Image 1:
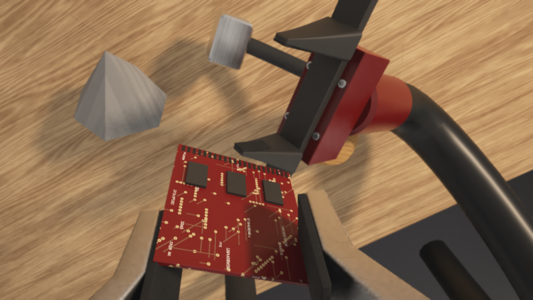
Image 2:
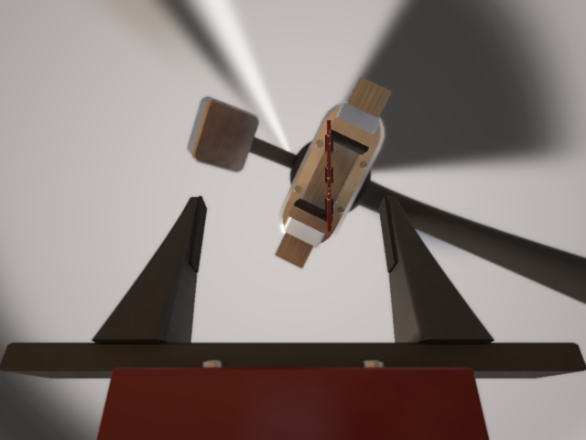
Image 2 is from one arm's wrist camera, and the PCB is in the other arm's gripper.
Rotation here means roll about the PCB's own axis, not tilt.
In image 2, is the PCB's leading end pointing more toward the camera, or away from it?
Toward
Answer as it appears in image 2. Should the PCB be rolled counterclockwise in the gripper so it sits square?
No
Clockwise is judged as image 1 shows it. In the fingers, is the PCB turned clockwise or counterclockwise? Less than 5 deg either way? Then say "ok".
Clockwise
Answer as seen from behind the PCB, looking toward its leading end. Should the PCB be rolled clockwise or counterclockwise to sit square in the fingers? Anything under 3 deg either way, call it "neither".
Counterclockwise
